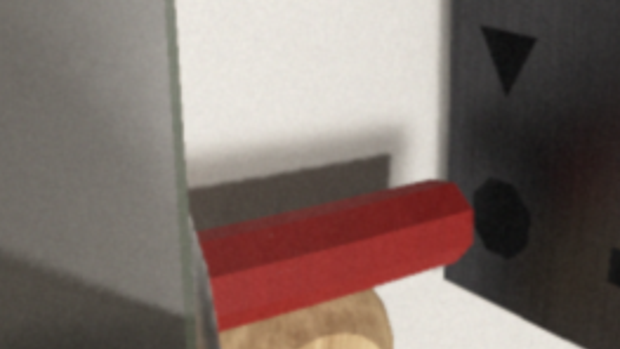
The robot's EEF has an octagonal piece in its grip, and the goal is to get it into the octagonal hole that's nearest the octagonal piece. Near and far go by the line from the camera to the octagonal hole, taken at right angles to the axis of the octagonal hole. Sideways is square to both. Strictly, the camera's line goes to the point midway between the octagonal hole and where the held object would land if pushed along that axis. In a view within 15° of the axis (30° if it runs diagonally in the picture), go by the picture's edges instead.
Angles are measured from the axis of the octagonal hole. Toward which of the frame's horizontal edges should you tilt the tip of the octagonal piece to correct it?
Toward the top edge
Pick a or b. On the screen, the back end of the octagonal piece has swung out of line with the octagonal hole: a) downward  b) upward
b
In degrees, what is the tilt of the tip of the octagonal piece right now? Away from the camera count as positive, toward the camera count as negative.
+4.1°
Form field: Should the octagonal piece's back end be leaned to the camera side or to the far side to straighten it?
The back end should be leaned 4.1° to the far side.
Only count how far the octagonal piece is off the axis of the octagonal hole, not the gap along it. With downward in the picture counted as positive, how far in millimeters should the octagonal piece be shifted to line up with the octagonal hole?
+4 mm
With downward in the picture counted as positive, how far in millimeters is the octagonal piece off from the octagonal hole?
-4 mm
